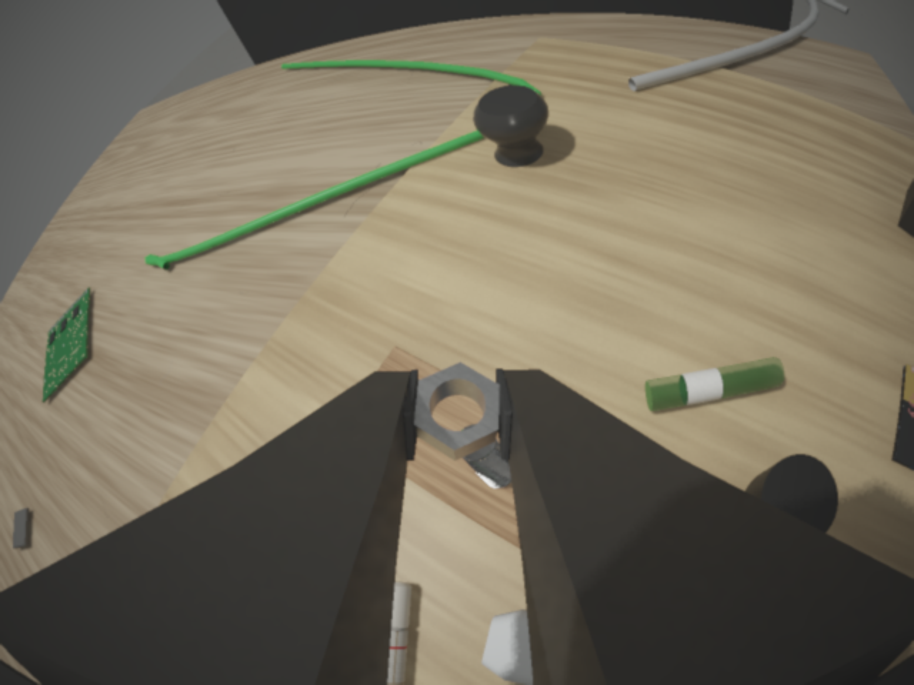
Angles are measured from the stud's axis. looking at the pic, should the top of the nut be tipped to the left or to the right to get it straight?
left
